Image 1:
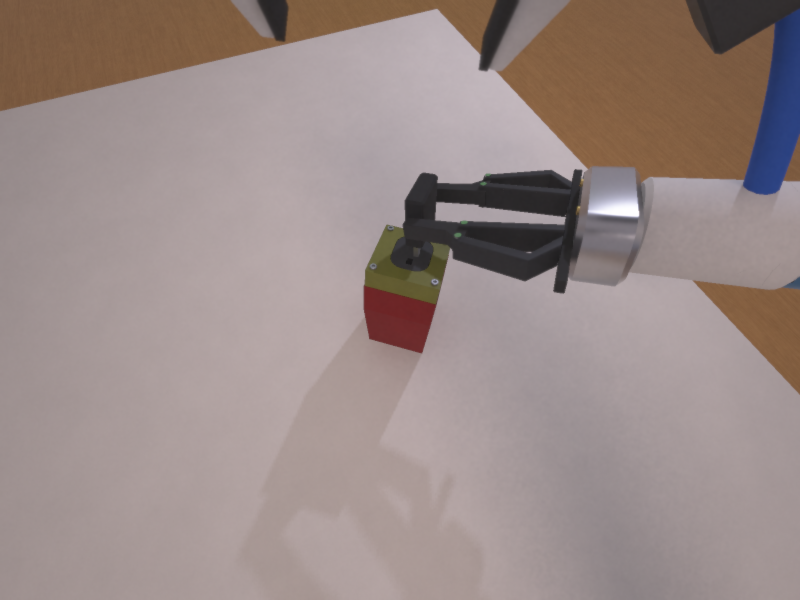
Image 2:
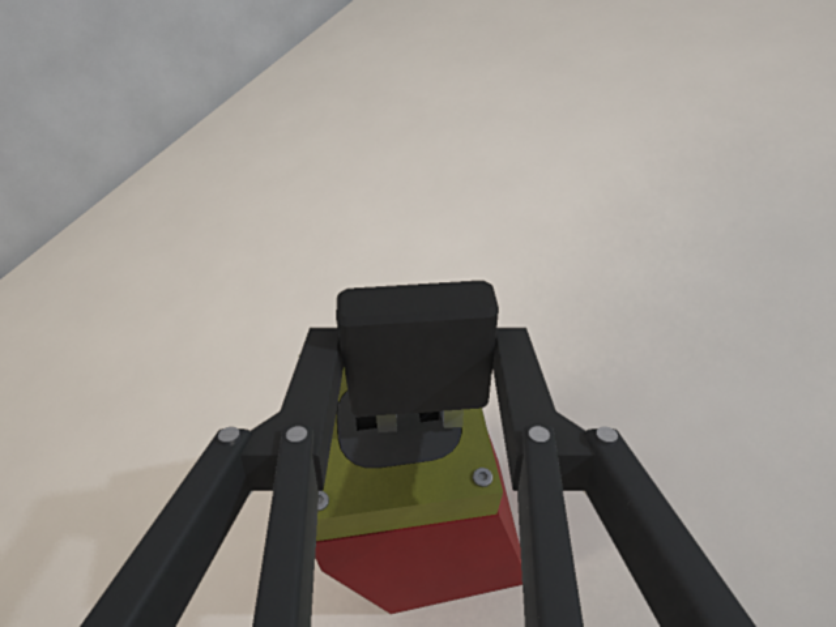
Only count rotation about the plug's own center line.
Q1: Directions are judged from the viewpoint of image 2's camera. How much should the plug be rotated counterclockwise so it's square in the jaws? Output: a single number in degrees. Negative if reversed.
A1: -4

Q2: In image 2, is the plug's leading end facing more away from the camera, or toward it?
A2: Away

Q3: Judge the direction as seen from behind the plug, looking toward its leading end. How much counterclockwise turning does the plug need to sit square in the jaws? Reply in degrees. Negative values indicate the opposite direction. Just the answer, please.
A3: -4
